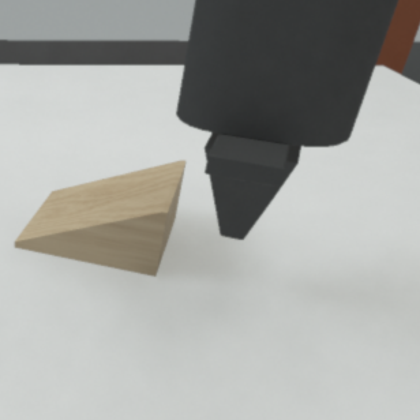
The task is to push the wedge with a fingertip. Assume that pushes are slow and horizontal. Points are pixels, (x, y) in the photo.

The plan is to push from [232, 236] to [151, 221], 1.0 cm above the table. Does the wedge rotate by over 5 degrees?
No
